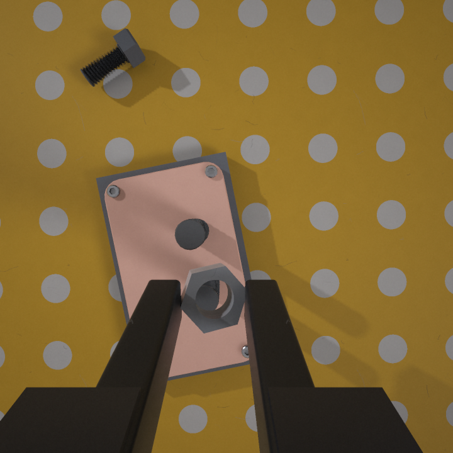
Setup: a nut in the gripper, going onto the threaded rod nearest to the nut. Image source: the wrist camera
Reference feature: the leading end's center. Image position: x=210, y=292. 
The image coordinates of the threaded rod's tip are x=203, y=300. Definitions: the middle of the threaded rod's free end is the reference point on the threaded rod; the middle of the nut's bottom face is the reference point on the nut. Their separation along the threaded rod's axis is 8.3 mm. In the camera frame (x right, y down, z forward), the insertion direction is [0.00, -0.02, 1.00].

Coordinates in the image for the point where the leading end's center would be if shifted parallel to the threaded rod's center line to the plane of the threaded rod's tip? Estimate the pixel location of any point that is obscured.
x=211, y=287
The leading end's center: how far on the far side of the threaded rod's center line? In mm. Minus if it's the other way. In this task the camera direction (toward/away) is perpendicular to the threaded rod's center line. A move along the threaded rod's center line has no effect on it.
-5.7
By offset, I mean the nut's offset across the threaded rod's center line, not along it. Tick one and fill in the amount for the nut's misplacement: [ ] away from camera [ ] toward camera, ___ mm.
Toward camera, 5.7 mm
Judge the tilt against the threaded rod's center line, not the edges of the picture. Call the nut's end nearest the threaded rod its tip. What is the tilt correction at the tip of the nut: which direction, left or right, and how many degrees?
Right, 9°
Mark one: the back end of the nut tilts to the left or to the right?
right
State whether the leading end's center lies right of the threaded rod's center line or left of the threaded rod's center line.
right
